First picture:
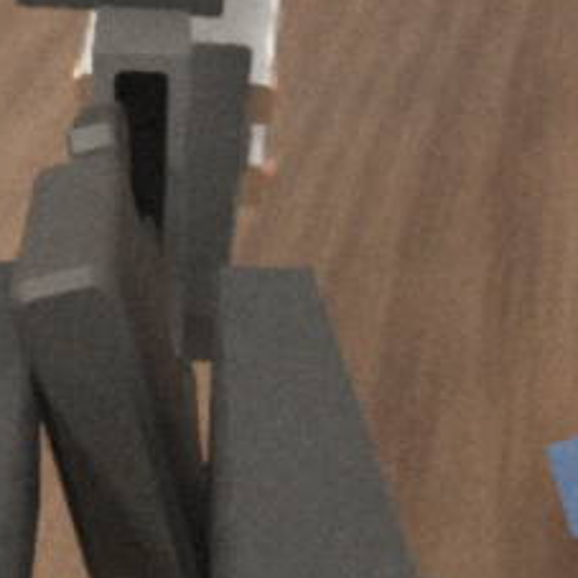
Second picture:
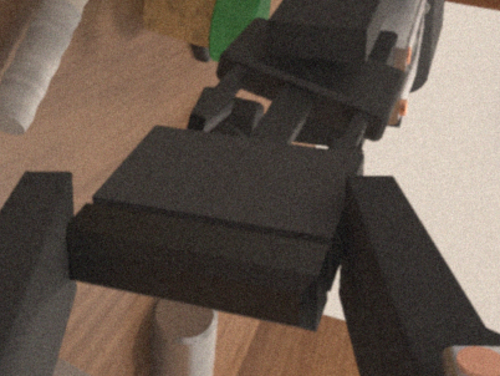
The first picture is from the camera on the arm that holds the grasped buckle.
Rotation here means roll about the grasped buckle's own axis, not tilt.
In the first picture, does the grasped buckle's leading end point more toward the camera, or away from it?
Away
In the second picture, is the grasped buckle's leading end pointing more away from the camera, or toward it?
Toward
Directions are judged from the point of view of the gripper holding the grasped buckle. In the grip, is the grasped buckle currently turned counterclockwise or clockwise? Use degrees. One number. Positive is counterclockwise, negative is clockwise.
16
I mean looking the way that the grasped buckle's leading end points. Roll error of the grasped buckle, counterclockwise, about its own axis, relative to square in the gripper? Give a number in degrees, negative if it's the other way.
16
